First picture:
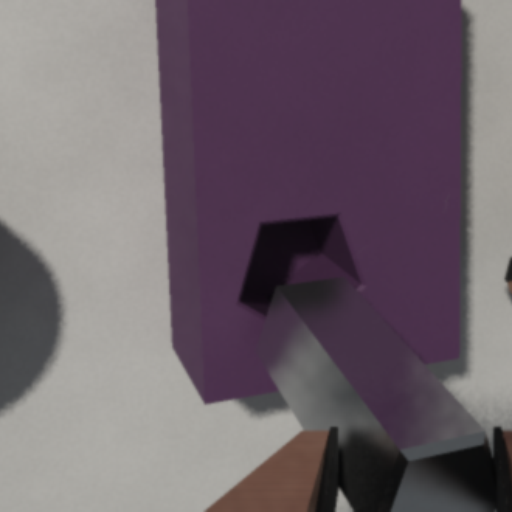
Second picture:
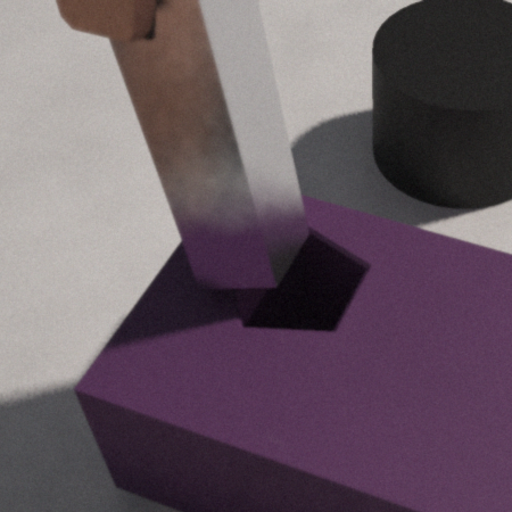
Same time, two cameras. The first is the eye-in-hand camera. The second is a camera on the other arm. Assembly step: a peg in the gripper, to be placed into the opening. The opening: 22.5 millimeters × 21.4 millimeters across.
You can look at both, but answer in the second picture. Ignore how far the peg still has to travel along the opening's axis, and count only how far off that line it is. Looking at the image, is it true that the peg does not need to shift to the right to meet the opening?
No

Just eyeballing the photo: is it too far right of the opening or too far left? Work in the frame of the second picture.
It's too far left.

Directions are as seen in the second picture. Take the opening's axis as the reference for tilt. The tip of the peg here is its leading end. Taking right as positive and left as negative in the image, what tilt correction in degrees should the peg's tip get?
-6°

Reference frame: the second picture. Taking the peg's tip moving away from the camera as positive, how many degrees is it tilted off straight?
-3°

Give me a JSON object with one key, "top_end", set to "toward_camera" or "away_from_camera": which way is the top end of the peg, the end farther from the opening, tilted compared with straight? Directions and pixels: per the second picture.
{"top_end": "away_from_camera"}

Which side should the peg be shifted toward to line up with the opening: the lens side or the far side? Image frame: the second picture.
the lens side
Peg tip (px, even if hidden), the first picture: (307,322)
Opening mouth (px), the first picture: (302,274)
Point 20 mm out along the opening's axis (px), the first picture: (342,309)
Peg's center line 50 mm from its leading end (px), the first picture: (430,484)
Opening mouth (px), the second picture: (294,279)
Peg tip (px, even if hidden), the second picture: (247,254)
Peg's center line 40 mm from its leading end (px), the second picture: (183,34)
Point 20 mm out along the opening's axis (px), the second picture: (285,187)
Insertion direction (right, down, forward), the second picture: [-0.01, 0.64, 0.77]
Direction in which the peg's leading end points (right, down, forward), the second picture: [0.10, 0.66, 0.74]
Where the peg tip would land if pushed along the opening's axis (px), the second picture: (249,265)
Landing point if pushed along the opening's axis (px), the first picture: (303,318)
